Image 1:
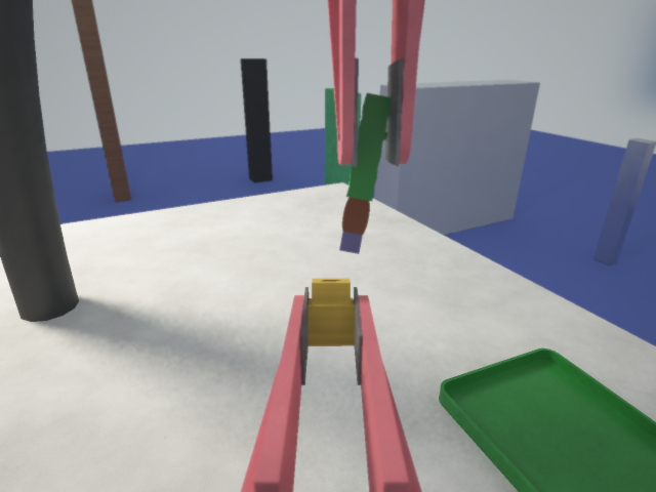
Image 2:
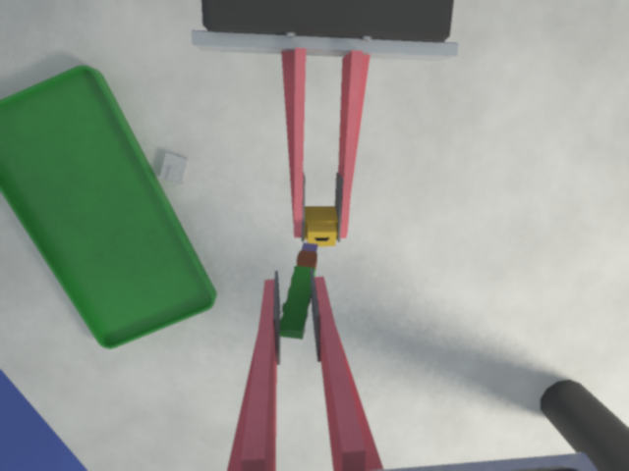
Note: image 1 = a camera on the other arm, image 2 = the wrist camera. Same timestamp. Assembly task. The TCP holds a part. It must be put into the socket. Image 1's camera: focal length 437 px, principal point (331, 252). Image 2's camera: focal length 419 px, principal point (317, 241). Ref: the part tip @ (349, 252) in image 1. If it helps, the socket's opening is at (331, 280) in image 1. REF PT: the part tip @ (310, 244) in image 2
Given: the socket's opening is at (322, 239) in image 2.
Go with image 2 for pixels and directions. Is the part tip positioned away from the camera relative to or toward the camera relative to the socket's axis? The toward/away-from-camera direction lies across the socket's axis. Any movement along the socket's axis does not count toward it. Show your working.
Image 2: tip at (310, 244), socket at (322, 239)
Image 1: tip at (349, 252), socket at (331, 280)
Let g be the gap along the axis, d the offset away from image 2's camera, and s the offset to the right in image 2
s ≈ -5.9 mm
In image 2 it looks 1.9 mm out along the axis: 0.57 g + 0.82 d + 0.02 s = 1.9
In image 1 it looks 10.4 mm out along the axis: 0.98 g + 0.19 d - 0.03 s = 10.4
Solving: g = 11.5 mm, d = -5.5 mm
Final answer: Toward

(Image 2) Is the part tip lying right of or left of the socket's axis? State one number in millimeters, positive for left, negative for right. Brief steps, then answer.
Tip at (310, 244), socket at (322, 239)
Gap along the axis ≈ 11.4 mm
Pushed straight in, it lands at (309, 231)
Its miss has a component of 11.7 px left
Scale that way ≈ 1.97 px/mm
Offset = 11.7 / 1.97 = 5.9 mm
Final answer: 5.9

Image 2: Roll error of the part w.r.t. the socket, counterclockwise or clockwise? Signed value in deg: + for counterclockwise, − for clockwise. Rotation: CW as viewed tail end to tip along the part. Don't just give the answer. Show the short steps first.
Across its tip, its midline runs from (303, 244) to (318, 245)
Matched to the socket, that would run from (303, 244) to (318, 245)
So it's rolled about 0°
Final answer: 0

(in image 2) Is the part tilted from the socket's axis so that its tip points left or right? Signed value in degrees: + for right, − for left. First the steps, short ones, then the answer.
Tip at (310, 244)
50 mm back along its center line: (293, 321)
If it were straight, that would be at (318, 319)
The difference has a component of 24.4 px left
At about 2.6 px/mm, that's 24.4 / 2.6 = 9.4 mm
Its tail end leans asin(9.4 / 50) = 11° that way, so its tip points right
Final answer: 11
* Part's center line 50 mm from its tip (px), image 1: (374, 115)
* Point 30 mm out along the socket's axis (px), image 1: (330, 201)
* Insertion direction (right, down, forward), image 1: [0.00, 0.99, 0.13]
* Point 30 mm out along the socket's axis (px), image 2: (327, 276)
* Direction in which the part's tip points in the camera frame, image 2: [0.12, -0.58, 0.80]
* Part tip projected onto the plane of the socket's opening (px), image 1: (349, 282)

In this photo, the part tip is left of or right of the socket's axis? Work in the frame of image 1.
Right

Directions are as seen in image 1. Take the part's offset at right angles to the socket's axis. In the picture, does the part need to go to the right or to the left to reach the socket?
It needs to go to the left.

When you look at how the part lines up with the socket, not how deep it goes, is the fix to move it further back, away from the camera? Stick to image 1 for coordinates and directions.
Yes

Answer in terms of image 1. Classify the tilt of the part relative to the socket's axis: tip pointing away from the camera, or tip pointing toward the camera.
Toward
